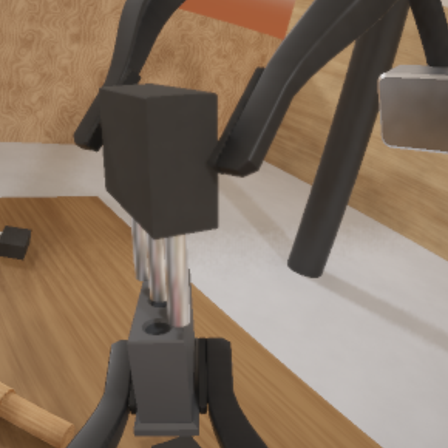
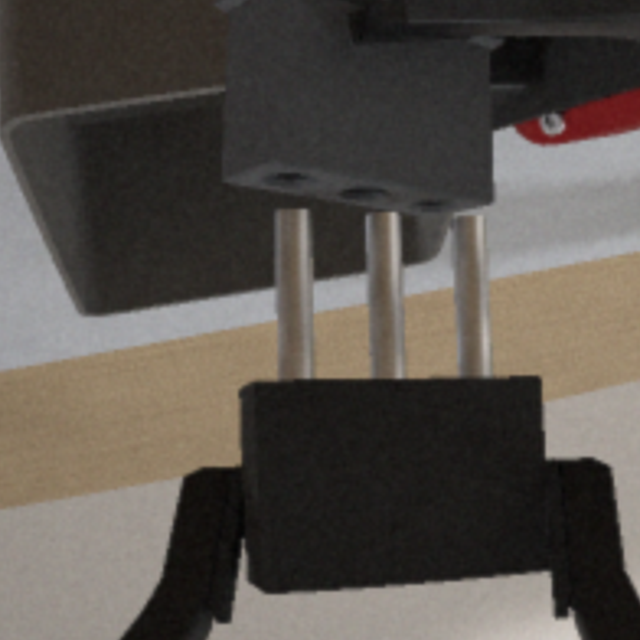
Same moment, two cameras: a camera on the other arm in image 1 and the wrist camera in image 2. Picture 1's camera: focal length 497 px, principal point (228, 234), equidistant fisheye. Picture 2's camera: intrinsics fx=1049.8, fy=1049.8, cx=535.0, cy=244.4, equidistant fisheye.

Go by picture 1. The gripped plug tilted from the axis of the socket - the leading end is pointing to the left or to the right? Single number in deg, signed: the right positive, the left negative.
-1
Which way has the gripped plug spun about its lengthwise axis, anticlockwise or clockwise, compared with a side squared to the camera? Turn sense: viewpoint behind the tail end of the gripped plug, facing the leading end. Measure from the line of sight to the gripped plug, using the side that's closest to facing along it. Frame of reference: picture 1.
Anticlockwise
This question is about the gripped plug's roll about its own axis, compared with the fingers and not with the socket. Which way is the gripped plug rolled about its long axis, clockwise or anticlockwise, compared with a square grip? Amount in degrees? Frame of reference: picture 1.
Clockwise, 22°
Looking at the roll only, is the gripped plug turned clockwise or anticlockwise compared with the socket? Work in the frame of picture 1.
Anticlockwise
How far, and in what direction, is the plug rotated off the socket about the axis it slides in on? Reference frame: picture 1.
25 degrees counterclockwise
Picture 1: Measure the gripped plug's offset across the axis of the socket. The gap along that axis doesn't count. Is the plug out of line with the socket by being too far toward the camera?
Yes
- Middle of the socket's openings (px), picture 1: (162, 300)
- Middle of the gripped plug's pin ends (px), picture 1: (160, 297)
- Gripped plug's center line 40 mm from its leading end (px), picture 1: (150, 123)
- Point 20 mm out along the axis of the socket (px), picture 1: (155, 221)
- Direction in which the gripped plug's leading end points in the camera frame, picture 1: [0.00, 0.93, 0.36]
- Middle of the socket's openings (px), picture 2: (364, 194)
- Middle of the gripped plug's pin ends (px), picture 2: (383, 215)
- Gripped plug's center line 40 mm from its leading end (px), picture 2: (395, 523)
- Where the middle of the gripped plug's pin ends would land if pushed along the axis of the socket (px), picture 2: (382, 197)
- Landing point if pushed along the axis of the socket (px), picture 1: (161, 306)
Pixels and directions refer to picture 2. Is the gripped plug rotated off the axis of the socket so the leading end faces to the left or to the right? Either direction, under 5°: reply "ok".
ok
